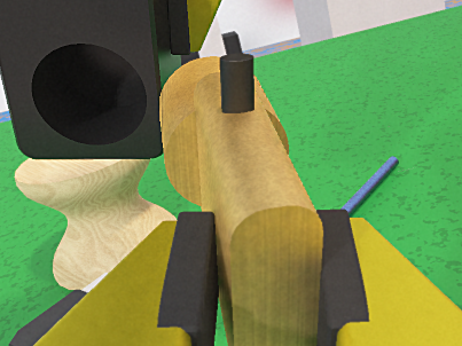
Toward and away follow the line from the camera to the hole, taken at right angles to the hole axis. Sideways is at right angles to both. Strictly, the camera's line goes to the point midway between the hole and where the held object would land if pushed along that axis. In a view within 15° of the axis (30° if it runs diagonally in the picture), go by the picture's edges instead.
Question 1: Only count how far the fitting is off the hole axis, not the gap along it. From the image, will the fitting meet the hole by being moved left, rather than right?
Yes

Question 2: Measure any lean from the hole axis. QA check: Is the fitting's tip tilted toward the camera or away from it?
The tip is tilted 6° away from the camera.

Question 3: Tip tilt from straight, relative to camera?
6° away from the camera.

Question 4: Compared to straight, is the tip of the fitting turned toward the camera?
No

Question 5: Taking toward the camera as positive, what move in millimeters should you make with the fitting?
-16.7 mm

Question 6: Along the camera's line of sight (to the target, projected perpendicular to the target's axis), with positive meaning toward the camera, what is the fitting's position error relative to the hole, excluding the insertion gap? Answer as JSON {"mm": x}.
{"mm": 16.7}

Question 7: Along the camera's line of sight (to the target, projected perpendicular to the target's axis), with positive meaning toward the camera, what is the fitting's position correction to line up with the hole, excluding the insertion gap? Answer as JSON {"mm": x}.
{"mm": -16.7}

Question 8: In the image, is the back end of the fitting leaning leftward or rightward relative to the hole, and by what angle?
Rightward, 10°
